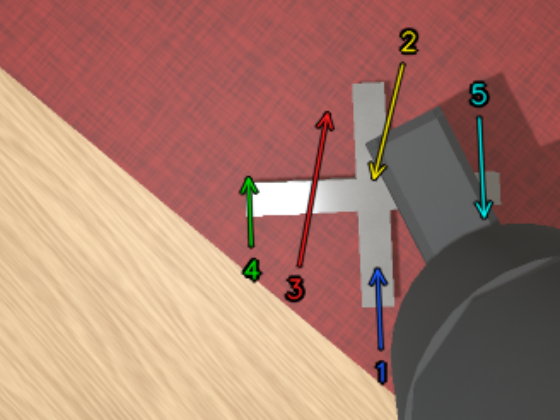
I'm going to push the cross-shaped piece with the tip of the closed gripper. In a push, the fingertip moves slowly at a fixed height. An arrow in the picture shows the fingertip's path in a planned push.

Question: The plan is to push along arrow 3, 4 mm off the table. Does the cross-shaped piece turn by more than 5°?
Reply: Yes
